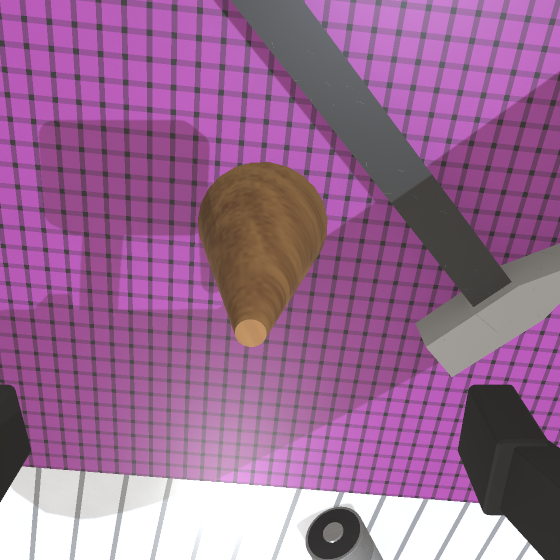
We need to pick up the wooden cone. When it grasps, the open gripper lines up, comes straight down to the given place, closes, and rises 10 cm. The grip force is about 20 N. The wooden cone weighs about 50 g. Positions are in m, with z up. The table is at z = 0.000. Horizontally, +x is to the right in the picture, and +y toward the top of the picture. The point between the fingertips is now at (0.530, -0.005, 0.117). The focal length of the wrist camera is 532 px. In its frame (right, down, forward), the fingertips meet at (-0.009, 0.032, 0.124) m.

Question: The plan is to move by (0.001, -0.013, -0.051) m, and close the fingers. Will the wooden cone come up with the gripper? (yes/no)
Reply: no
